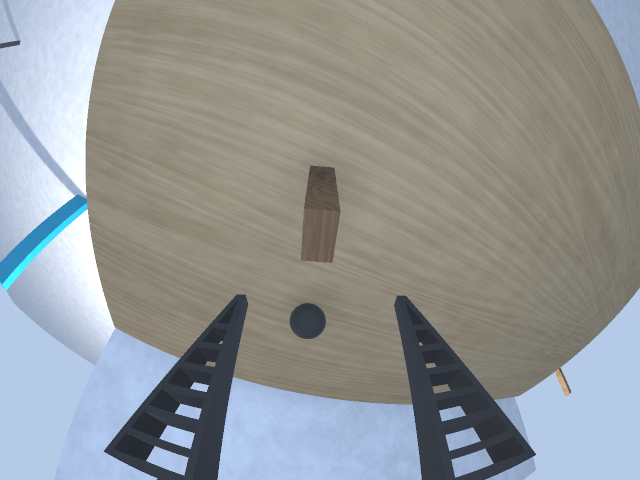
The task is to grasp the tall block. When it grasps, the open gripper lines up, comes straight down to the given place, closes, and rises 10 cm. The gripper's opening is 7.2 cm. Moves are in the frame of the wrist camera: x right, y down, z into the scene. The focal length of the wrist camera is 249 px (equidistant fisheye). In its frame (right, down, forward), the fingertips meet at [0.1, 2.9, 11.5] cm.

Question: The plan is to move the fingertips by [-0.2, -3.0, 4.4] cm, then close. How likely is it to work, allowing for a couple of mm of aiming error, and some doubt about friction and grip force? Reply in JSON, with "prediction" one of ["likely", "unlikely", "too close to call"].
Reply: {"prediction": "too close to call"}
